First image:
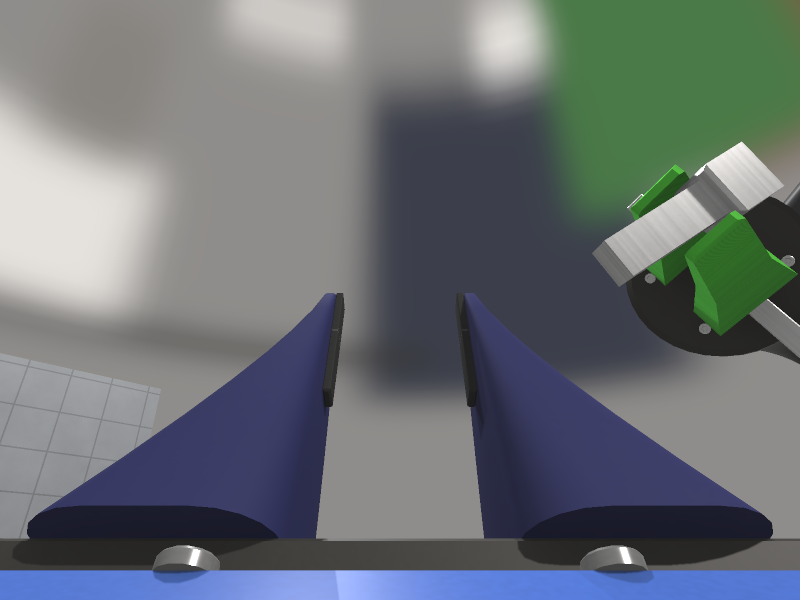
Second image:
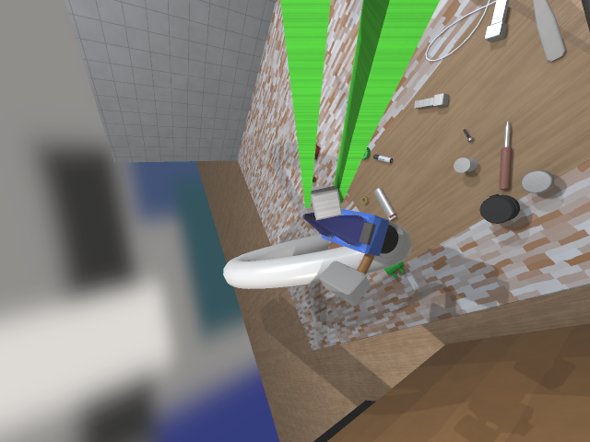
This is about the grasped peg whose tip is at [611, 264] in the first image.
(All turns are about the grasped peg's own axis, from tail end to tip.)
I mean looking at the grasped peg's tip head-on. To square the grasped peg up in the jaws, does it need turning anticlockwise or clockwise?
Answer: Anticlockwise
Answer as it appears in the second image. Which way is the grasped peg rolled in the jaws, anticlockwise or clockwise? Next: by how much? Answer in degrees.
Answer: Anticlockwise, 13 degrees
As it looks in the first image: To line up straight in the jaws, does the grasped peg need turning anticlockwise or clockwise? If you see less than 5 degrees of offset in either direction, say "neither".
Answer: Anticlockwise
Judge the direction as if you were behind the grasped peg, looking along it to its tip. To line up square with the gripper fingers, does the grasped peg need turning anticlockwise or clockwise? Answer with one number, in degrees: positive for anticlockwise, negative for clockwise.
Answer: -13
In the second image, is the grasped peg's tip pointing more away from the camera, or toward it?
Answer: Away
